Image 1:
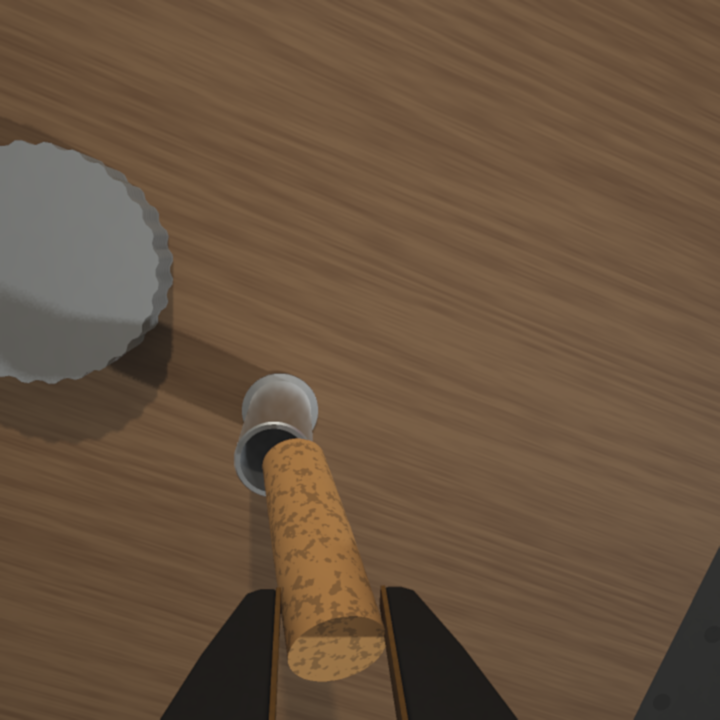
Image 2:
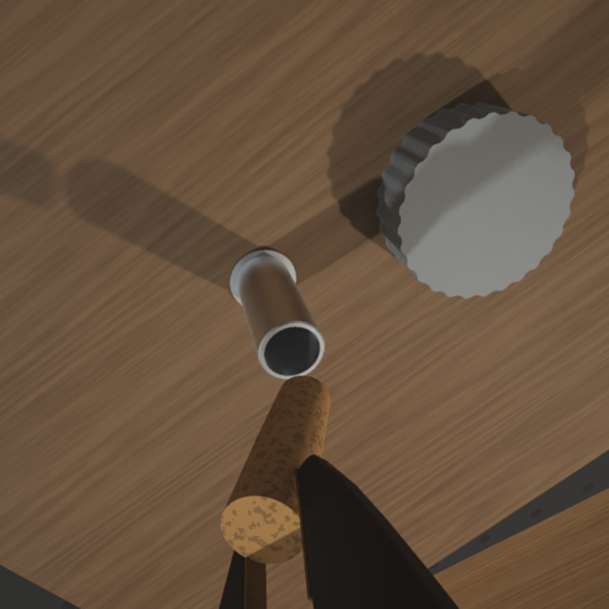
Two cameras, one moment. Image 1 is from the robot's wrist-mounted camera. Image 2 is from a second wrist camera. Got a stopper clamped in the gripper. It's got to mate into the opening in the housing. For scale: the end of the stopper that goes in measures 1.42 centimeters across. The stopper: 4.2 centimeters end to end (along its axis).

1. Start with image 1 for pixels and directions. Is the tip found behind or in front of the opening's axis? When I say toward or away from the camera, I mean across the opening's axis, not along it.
In front
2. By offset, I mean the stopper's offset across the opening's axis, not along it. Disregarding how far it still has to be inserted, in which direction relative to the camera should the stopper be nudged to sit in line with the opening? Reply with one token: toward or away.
away
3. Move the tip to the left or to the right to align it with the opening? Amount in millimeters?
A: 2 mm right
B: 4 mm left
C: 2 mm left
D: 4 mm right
B
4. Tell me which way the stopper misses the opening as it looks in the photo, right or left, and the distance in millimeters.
Right, 4 millimeters
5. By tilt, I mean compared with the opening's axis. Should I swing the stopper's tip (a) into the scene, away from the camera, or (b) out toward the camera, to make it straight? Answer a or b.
a
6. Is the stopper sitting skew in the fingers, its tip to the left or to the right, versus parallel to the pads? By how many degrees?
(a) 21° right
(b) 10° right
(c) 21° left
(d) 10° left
d
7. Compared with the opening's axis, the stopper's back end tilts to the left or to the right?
Right
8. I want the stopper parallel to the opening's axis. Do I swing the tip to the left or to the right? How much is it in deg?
11° right
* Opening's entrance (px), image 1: (273, 460)
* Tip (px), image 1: (293, 463)
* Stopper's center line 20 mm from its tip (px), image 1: (311, 537)
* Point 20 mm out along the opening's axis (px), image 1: (269, 495)
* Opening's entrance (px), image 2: (292, 351)
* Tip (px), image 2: (304, 398)
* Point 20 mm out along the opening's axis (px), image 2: (311, 398)
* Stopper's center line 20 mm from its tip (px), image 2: (288, 449)
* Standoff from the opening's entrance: 12 mm
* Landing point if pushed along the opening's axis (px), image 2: (293, 370)
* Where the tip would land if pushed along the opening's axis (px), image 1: (294, 445)
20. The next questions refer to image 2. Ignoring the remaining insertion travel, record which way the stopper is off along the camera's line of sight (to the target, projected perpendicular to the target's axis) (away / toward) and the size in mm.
Away, 6 mm
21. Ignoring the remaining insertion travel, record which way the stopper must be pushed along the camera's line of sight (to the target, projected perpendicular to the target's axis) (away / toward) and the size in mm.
Toward, 6 mm
